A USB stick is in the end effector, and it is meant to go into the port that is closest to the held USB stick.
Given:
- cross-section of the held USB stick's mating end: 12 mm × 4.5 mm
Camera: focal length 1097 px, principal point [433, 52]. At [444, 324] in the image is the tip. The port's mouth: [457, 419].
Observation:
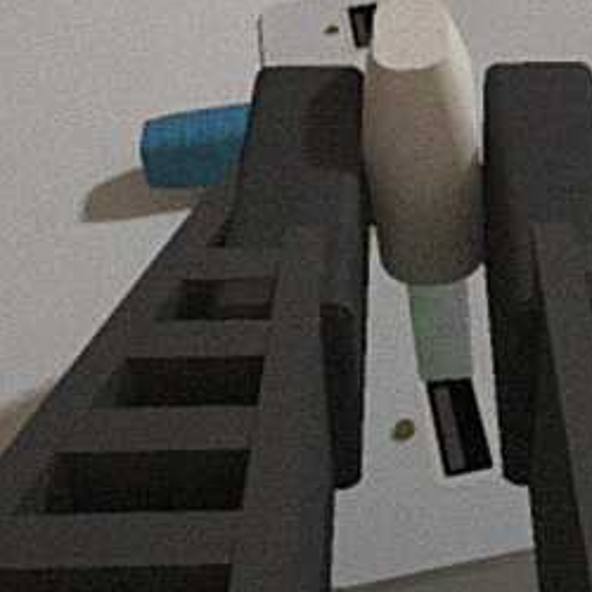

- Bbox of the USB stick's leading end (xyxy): [417, 272, 474, 383]
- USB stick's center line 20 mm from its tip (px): [423, 143]
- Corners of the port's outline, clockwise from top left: [423, 375], [468, 366], [494, 468], [444, 478]
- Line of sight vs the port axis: 37 degrees
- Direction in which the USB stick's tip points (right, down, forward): [0.08, 0.82, 0.56]
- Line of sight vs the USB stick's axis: 42 degrees
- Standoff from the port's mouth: 17.6 mm
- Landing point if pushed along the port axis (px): [458, 451]
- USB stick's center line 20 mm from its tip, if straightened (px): [423, 143]
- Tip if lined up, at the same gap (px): [443, 293]

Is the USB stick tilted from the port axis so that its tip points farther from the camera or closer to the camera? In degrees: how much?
0 degrees

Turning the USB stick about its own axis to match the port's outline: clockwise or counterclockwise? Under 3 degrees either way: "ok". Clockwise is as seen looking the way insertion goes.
Counterclockwise

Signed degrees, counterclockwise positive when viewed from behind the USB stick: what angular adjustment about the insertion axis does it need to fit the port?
+8

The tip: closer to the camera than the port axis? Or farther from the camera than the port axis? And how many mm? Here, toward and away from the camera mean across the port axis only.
3.6 mm closer
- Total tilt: 0 degrees
